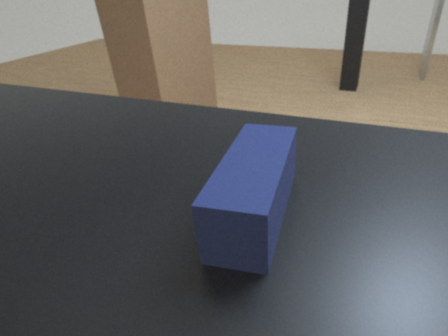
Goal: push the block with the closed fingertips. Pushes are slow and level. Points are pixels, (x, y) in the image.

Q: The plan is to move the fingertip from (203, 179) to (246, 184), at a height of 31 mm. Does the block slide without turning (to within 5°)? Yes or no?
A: No
